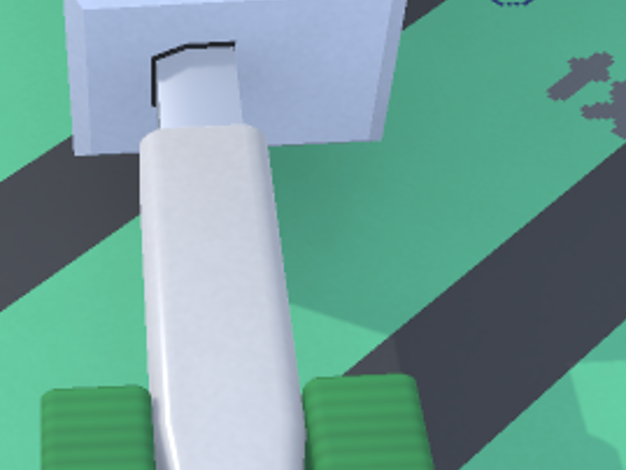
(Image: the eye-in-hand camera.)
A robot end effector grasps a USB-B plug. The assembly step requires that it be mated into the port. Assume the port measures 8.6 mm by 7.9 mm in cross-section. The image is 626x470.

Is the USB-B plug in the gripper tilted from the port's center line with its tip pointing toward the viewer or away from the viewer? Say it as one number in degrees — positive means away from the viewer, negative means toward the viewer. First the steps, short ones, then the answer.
If it were straight, the USB-B plug would be seen about 40° from end-on
It's seen about 40° from end-on
Its tail end leans 40 - 40 = 0°
Final answer: 0
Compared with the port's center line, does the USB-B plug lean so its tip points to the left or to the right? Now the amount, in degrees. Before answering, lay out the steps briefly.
Tip at (194, 80)
30 mm back along its center line: (215, 316)
If it were straight, that would be at (218, 316)
The difference has a component of 3.1 px to the left
At about 12.1 px/mm, that's 3.1 / 12.1 = 0.3 mm
Its tail end leans asin(0.3 / 30) = 1° that way, so its tip points to the right
Final answer: 1° right
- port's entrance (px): (192, 79)
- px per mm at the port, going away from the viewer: 8.2
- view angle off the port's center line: 40°
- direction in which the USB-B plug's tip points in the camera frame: [0.00, -0.81, 0.59]
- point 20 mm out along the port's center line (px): (207, 228)
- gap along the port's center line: 0.2 mm
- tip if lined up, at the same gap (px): (192, 80)
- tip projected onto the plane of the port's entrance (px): (193, 79)
